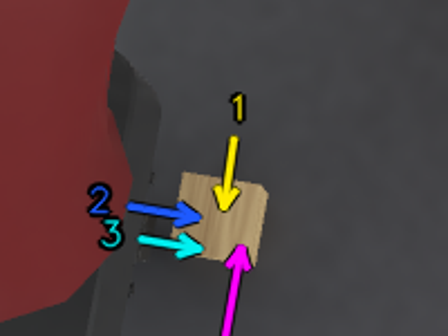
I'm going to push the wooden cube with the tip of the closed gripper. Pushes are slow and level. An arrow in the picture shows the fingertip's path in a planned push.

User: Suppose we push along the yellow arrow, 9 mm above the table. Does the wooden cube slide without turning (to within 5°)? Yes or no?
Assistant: Yes
